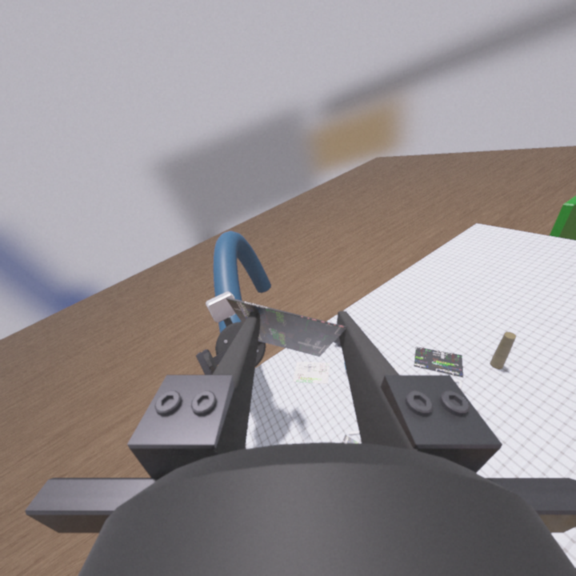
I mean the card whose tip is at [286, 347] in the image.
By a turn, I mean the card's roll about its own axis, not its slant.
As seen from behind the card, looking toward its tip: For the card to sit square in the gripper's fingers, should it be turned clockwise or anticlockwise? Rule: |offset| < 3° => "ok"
anticlockwise
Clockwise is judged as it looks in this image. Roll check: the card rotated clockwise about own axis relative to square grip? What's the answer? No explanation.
yes
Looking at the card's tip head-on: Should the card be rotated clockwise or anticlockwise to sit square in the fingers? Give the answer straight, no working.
clockwise
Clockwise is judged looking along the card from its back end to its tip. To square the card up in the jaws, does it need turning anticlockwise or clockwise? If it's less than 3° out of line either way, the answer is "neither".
anticlockwise
